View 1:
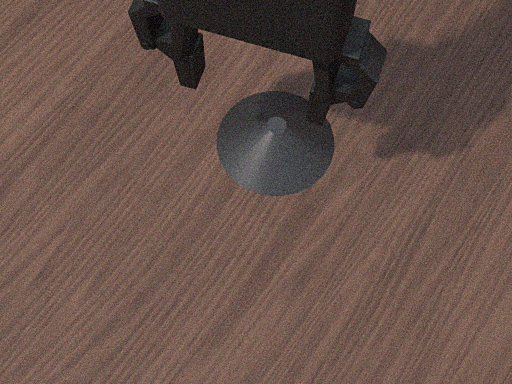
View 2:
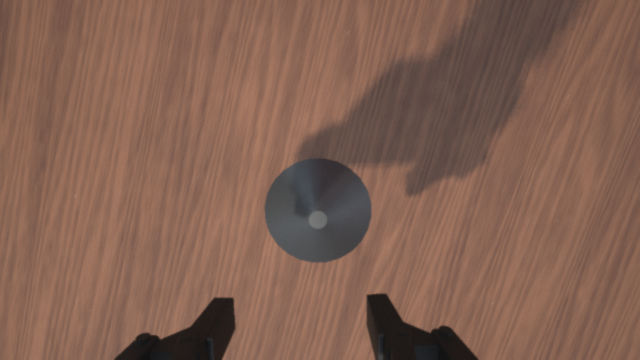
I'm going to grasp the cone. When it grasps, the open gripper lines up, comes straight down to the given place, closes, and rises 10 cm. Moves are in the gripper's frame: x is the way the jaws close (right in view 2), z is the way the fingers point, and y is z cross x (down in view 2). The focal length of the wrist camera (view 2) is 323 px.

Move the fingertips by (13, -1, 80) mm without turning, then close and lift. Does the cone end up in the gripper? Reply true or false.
false

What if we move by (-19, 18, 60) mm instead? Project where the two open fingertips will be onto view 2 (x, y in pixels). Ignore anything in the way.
(231, 288) and (323, 286)

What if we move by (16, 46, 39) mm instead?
(284, 349) and (384, 347)

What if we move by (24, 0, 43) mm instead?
(296, 270) and (397, 268)

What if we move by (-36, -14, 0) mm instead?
(150, 284) and (283, 281)

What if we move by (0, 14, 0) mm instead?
(236, 340) and (366, 337)

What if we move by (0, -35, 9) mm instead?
(235, 230) and (363, 227)

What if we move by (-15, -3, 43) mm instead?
(228, 266) and (329, 264)

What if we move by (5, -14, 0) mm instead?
(244, 281) and (377, 278)
